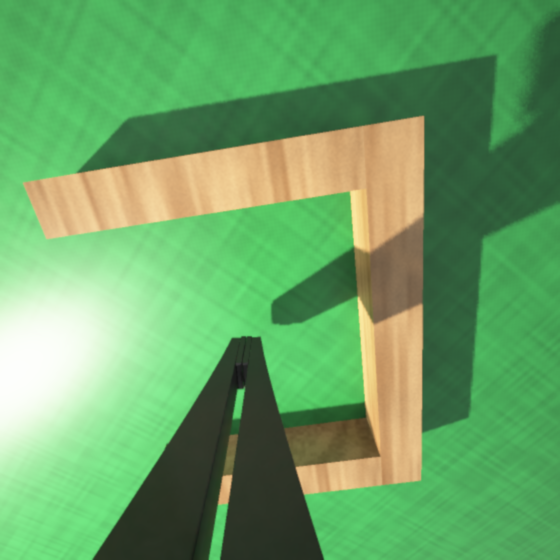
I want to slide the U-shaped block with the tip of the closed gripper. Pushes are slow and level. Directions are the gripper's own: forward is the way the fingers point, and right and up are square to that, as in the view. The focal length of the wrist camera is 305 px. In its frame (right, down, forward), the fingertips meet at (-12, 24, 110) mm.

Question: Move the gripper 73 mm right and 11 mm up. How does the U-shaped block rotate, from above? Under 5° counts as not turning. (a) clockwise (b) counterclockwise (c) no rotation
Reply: c
